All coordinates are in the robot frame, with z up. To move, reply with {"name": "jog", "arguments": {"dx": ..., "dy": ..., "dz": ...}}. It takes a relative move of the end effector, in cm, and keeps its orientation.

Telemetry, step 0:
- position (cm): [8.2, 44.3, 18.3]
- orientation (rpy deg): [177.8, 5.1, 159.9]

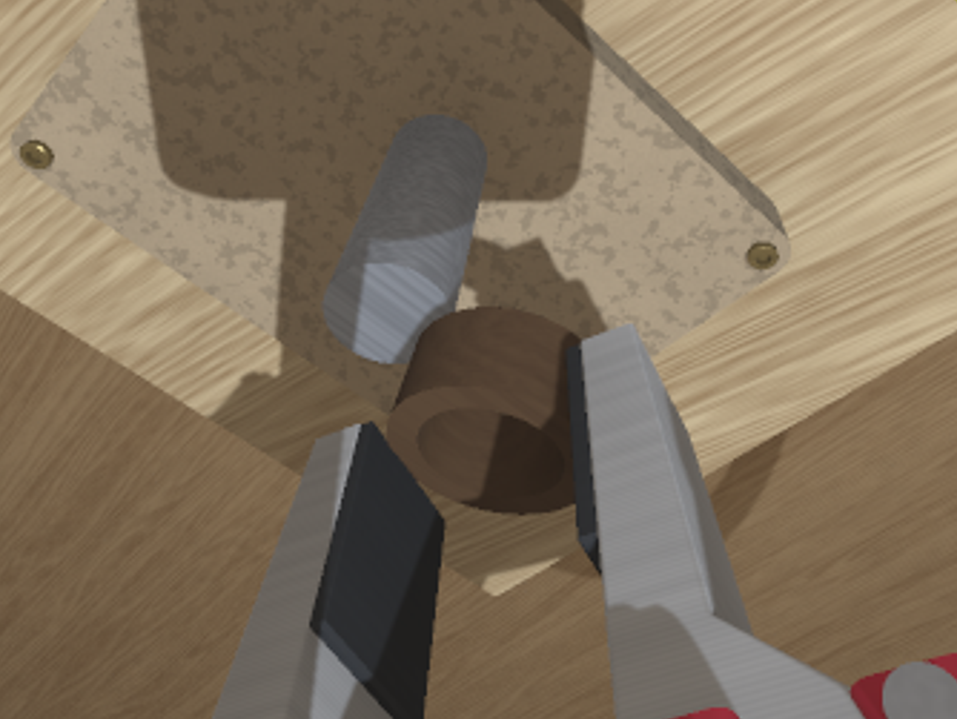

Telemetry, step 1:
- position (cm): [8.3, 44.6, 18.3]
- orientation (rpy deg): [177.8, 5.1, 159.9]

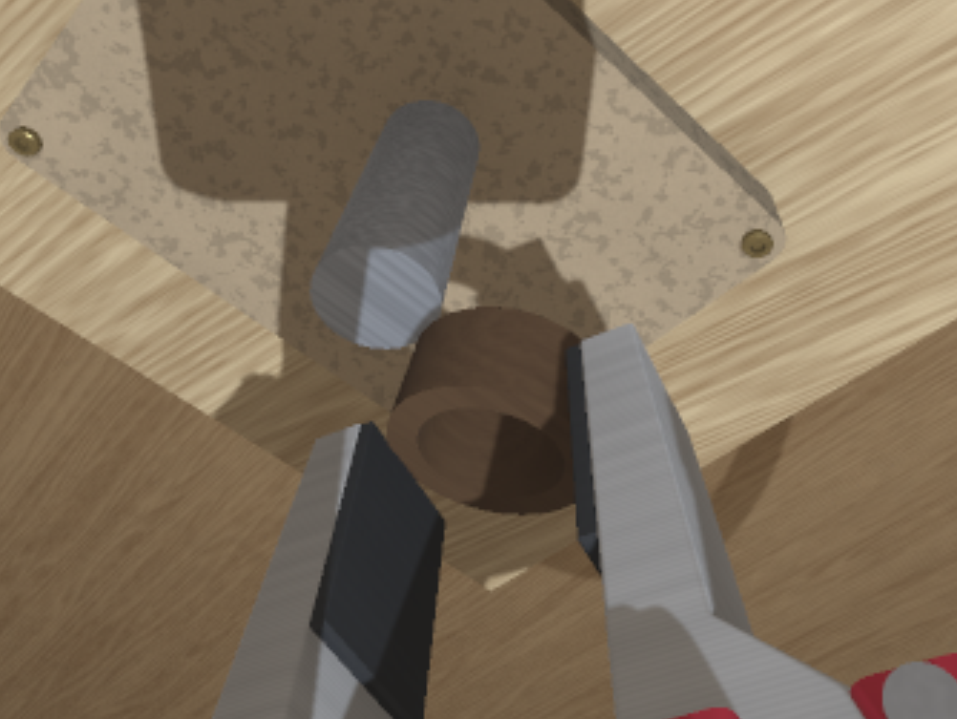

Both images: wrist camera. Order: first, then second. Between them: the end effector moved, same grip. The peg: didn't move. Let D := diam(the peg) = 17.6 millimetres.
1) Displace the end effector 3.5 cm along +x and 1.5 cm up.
{"name": "jog", "arguments": {"dx": 3.5, "dy": 0.0, "dz": 1.5}}

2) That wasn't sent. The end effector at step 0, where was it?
[8.2, 44.3, 18.3]
